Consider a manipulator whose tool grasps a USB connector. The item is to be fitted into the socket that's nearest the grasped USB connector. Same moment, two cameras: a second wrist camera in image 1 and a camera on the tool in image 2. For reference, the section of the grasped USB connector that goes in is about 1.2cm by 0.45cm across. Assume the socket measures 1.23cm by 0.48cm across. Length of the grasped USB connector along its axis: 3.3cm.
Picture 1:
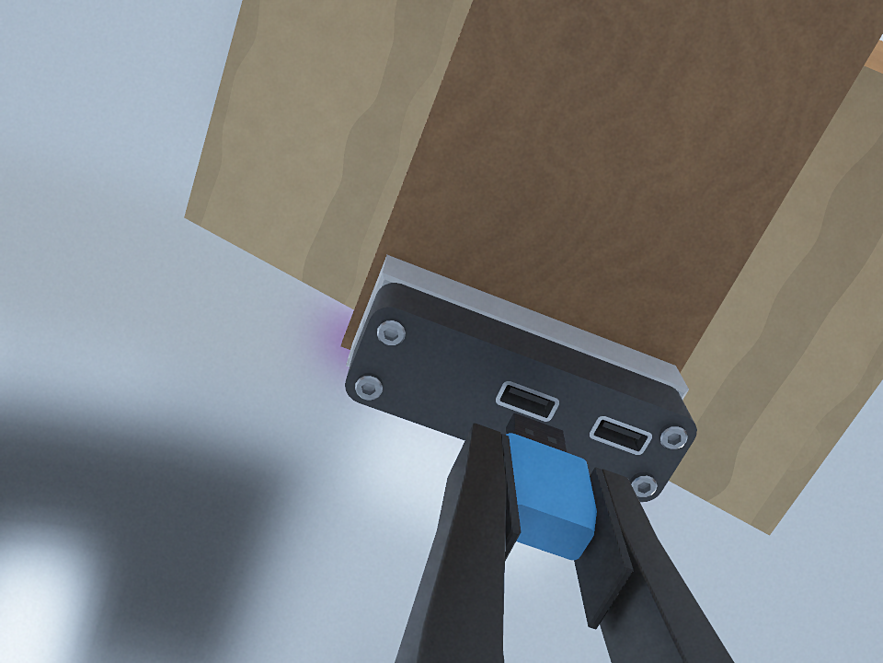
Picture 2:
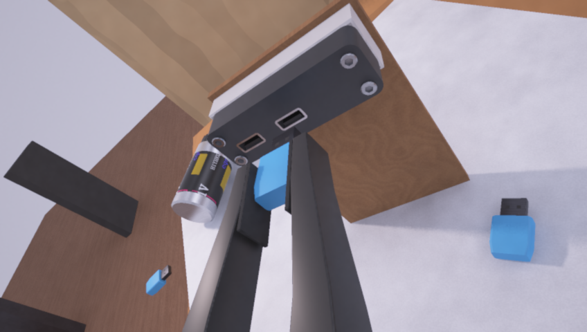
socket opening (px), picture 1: (527, 401)
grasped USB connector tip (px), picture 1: (534, 428)
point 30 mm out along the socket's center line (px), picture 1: (539, 477)
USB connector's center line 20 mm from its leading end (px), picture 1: (541, 486)
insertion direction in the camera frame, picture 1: [0.02, -0.41, 0.91]
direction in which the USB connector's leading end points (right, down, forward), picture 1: [0.04, -0.45, 0.89]
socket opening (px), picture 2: (291, 119)
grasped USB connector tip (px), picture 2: (286, 136)
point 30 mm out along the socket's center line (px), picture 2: (286, 170)
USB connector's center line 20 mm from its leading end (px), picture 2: (281, 170)
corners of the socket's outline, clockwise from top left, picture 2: (276, 122), (298, 109), (305, 116), (283, 129)
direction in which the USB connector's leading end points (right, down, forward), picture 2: [0.08, -0.71, 0.70]
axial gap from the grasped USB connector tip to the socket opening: 10.5 mm
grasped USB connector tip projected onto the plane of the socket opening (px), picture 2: (288, 119)
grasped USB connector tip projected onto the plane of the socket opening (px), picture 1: (530, 405)

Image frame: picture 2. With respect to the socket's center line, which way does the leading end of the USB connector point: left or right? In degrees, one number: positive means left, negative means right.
-2

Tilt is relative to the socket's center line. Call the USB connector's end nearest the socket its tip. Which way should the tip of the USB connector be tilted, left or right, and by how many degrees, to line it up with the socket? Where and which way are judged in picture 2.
Left, 2 degrees

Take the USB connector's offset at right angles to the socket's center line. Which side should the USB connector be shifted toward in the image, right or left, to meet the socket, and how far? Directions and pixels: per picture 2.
Right, 1.2 mm

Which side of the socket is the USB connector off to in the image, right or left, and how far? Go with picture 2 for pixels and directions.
Left, 1.2 mm

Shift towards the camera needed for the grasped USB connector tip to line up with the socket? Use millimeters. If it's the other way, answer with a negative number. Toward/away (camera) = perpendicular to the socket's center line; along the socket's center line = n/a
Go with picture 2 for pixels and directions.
0.3

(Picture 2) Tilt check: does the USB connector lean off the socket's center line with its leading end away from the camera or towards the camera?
away

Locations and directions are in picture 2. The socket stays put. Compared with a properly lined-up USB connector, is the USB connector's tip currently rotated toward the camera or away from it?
The tip is rotated 2° away from the camera.
